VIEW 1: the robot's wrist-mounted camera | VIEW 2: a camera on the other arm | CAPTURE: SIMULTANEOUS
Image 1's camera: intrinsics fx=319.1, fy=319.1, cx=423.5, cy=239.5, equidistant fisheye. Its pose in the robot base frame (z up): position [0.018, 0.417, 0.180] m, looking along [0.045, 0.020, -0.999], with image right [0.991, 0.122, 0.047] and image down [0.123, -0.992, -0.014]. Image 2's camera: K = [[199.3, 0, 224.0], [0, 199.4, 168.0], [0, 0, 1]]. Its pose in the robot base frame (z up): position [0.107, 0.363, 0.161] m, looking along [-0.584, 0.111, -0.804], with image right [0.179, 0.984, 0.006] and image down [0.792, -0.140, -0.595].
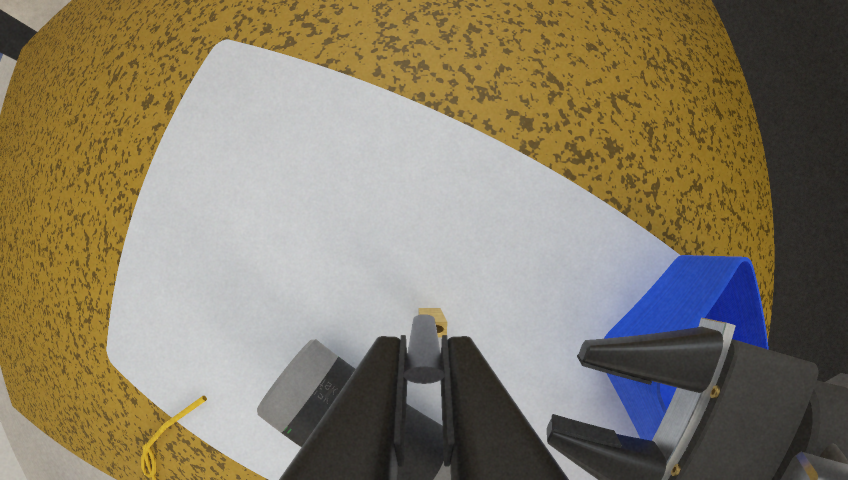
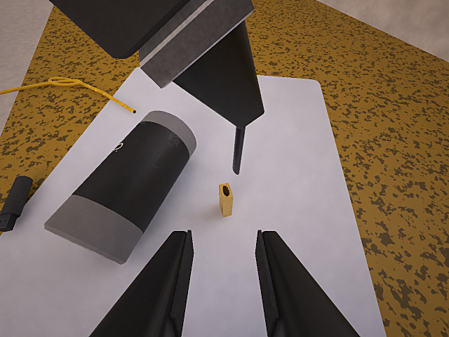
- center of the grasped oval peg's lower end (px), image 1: (423, 319)
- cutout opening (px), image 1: (433, 329)
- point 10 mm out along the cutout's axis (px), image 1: (435, 335)
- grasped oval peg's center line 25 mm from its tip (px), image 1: (423, 333)
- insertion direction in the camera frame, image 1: [-0.05, 0.01, 1.00]
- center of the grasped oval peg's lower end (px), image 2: (235, 169)
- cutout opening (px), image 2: (225, 190)
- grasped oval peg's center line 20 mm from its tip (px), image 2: (238, 149)
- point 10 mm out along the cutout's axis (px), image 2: (226, 183)
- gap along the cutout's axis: 15.6 mm
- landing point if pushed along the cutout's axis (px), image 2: (234, 181)
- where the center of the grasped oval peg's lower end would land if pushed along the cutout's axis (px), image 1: (422, 311)
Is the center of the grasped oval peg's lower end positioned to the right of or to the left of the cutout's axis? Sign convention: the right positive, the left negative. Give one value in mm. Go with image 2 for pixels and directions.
6.3
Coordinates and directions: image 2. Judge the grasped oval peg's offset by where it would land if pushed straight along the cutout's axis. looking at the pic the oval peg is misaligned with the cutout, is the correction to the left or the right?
to the left
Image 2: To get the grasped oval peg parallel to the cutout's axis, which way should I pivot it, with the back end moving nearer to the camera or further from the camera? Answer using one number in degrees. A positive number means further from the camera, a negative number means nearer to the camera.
-3
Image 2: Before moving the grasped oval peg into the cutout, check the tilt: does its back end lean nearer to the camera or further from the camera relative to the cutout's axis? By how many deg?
3° further
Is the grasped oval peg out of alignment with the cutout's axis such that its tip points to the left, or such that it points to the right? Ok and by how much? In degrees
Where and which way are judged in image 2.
1° left
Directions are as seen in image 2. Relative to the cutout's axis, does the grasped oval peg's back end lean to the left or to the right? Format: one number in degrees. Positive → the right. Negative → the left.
1
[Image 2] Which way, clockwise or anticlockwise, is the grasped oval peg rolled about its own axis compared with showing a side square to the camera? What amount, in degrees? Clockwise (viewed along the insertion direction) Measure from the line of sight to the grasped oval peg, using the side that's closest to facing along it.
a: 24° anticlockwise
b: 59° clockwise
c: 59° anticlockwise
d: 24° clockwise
a
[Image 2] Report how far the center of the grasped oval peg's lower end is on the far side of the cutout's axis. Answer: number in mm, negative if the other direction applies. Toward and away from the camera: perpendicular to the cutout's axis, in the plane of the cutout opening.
8.2
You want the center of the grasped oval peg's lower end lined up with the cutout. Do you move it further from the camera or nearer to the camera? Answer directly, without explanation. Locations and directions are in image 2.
nearer
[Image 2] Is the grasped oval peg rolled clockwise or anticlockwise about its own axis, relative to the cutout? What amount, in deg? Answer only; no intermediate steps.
2° anticlockwise
